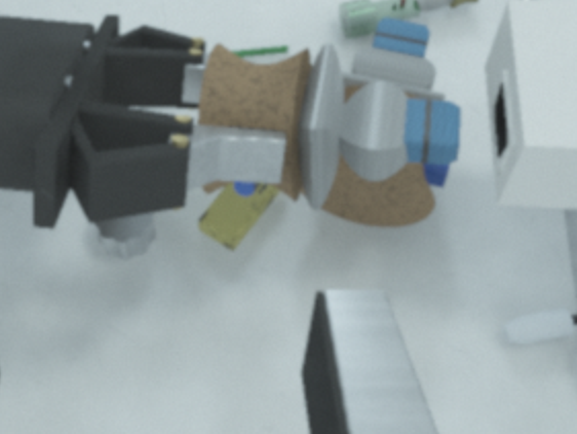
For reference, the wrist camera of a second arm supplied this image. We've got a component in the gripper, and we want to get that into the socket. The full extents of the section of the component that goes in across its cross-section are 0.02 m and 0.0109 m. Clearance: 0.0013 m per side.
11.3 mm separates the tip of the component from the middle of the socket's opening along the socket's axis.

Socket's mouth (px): (500, 122)
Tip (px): (459, 135)
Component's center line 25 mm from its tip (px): (375, 129)
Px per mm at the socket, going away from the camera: 0.8
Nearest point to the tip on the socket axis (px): (461, 120)
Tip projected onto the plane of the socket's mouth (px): (497, 137)
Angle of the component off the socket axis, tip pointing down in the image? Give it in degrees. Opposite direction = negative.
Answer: 1.1
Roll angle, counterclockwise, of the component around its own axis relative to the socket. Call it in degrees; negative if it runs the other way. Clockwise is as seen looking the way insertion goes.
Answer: 12.4
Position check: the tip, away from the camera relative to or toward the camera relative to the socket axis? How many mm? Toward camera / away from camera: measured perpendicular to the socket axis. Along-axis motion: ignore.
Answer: Can't tell exactly from this view: somewhere between 5.0 mm toward and 6.0 mm away. A closer look or another angle would help.
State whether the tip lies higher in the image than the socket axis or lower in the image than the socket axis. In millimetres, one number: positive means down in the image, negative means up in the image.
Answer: 4.4
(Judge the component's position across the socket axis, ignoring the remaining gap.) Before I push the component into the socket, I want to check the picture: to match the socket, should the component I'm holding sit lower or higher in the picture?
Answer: higher
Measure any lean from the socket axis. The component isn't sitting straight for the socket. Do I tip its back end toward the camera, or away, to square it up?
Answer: Toward
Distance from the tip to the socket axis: 5.1 mm
